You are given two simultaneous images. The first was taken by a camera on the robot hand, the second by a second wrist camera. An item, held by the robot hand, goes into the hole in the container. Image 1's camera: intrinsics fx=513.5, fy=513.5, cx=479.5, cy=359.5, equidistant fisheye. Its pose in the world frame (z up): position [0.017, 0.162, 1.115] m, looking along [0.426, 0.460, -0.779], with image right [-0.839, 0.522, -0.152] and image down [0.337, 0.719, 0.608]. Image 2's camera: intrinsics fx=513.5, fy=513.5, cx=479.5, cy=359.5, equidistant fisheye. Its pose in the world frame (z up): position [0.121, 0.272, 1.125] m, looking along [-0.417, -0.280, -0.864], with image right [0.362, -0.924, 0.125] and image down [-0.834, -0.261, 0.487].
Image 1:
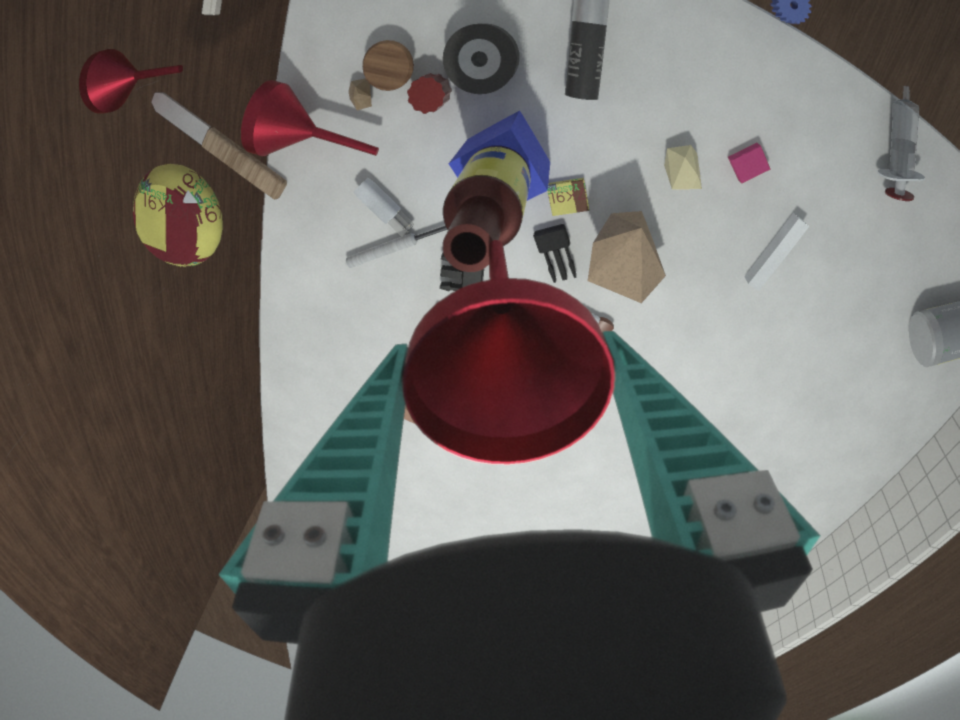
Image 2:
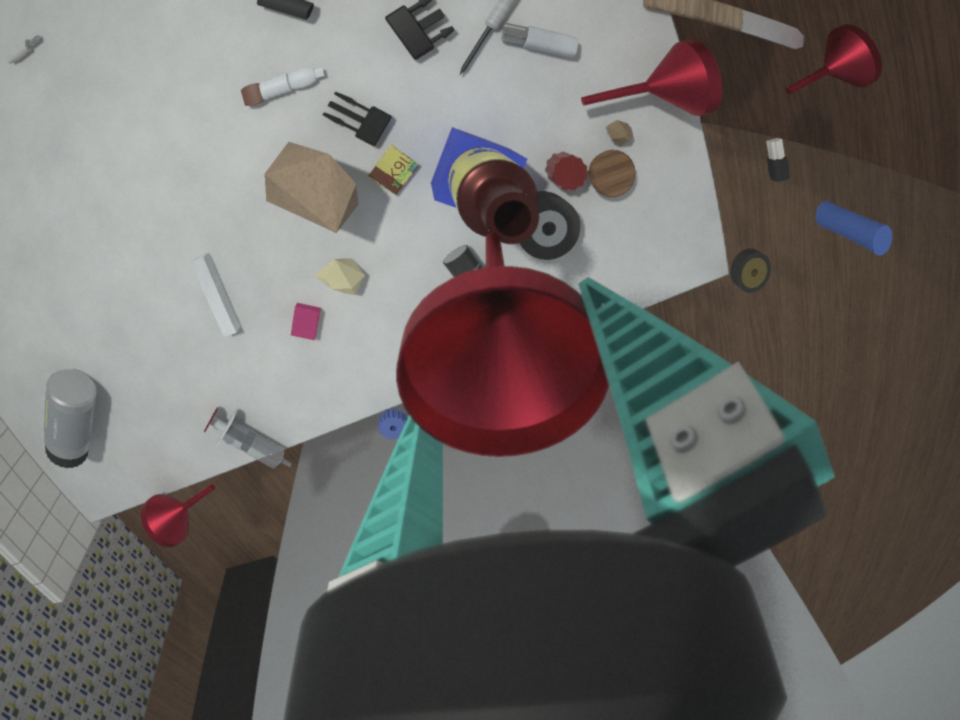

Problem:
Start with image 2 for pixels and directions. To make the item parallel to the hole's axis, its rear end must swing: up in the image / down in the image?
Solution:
up
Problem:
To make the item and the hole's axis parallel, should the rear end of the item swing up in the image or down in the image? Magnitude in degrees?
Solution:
7° up
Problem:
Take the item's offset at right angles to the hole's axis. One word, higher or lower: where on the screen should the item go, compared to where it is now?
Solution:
higher
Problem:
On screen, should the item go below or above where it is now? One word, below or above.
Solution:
above
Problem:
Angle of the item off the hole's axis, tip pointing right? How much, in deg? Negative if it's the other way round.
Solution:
6
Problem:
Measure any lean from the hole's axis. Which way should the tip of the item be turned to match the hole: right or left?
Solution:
Left
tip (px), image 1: [496, 246]
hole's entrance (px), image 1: [468, 248]
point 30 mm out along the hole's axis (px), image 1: [453, 285]
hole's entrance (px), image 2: [512, 218]
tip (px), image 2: [492, 239]
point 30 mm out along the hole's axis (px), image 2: [529, 239]
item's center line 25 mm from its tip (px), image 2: [495, 267]
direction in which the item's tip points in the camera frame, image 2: [-0.01, -0.59, 0.81]
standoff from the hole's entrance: 0.6 mm
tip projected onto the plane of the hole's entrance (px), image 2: [492, 239]
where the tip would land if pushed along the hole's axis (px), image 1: [496, 246]
